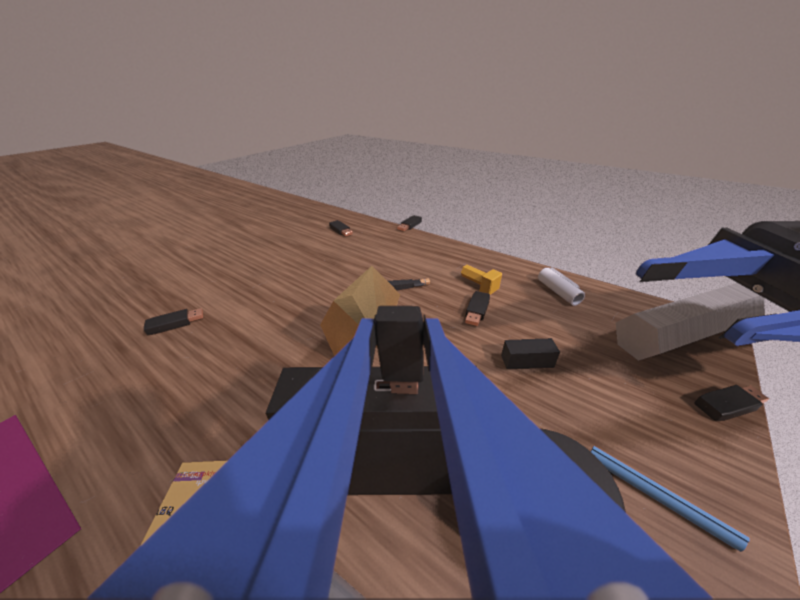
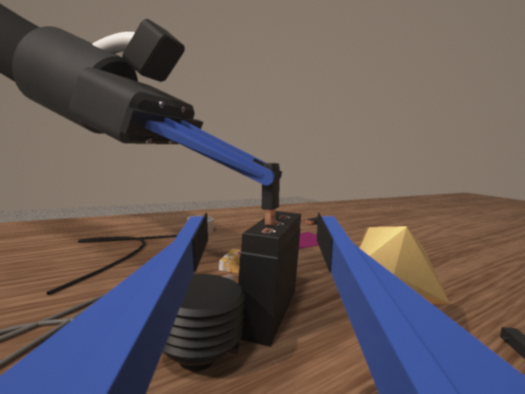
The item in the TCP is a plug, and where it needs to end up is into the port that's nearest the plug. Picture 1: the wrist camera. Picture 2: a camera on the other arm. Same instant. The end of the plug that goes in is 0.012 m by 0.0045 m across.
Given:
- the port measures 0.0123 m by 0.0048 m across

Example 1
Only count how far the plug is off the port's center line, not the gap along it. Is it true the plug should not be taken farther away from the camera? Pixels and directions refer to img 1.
No

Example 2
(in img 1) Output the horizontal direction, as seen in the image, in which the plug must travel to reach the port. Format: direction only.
left

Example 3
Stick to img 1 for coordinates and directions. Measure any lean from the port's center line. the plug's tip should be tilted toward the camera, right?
yes

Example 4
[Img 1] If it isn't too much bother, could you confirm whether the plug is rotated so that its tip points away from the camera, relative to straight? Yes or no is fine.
Yes

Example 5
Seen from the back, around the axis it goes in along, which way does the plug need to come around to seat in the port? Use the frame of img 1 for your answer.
Counterclockwise

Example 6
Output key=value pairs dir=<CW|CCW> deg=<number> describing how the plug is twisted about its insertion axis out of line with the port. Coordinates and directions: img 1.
dir=CW deg=5

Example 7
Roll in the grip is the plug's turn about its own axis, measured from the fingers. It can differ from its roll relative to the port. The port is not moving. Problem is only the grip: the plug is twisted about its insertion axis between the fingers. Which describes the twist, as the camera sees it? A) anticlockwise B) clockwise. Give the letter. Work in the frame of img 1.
B

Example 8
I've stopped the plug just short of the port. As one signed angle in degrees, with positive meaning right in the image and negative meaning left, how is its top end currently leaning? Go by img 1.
-3°

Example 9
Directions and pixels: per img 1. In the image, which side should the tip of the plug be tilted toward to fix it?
Left

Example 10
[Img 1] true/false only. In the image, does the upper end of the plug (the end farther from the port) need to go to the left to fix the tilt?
false
